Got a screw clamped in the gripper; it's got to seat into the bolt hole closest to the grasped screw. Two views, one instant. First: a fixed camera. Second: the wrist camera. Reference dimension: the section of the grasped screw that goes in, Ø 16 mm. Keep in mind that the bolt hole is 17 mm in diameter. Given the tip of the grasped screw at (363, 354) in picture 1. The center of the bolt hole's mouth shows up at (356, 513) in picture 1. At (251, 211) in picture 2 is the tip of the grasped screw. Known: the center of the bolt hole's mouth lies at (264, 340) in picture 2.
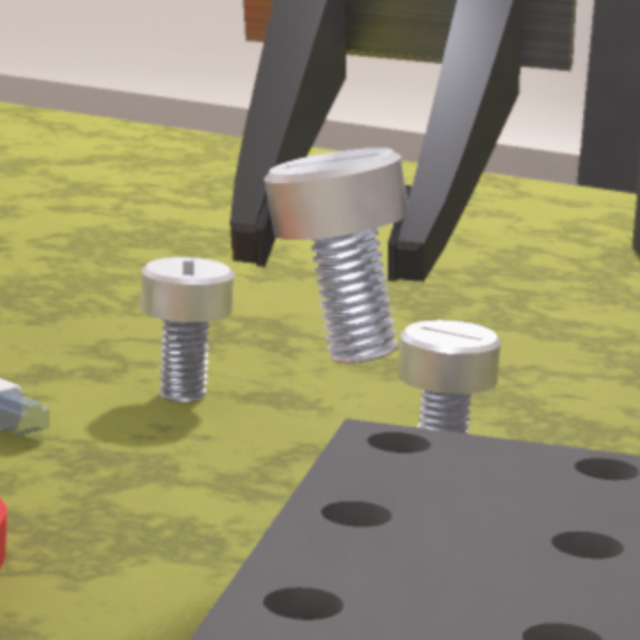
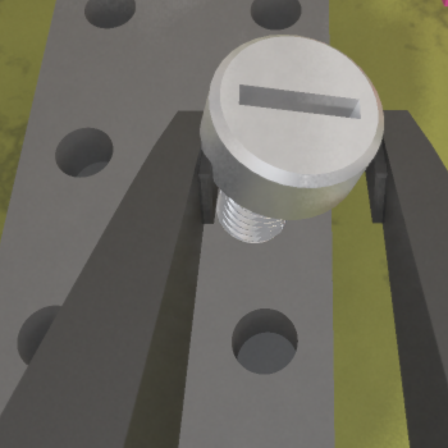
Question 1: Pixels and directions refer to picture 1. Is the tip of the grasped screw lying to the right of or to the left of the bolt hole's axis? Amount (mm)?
1 mm left
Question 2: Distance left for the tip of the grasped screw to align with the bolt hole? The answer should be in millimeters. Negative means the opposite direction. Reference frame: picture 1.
-1
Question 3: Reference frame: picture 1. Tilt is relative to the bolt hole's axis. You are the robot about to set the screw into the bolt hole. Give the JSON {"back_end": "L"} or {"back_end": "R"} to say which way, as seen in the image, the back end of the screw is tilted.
{"back_end": "L"}
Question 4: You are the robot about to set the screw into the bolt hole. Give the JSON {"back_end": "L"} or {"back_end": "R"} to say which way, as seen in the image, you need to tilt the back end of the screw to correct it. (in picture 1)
{"back_end": "R"}
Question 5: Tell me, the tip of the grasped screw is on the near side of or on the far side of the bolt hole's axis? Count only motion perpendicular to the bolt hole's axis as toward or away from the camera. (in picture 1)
Near side
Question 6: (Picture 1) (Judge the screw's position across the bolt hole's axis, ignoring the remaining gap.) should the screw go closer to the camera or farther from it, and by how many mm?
farther from the camera, 15 mm
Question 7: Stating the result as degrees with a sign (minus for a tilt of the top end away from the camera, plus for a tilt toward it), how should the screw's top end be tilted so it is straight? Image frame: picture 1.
+3°
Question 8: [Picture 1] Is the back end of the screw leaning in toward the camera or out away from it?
away
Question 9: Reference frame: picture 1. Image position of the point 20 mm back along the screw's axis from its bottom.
(349, 267)
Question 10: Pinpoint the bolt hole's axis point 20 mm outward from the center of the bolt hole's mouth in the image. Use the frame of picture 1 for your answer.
(362, 433)
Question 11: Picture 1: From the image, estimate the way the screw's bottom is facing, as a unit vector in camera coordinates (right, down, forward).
[0.16, 0.97, 0.19]
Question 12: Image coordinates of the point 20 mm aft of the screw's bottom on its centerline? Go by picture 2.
(270, 168)
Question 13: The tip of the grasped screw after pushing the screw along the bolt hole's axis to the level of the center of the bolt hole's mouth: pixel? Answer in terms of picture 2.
(259, 283)
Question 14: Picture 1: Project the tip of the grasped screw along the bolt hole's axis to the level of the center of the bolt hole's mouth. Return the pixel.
(351, 537)
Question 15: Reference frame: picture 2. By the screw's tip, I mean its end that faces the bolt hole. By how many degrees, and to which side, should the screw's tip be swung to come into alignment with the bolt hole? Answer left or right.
13 degrees, right
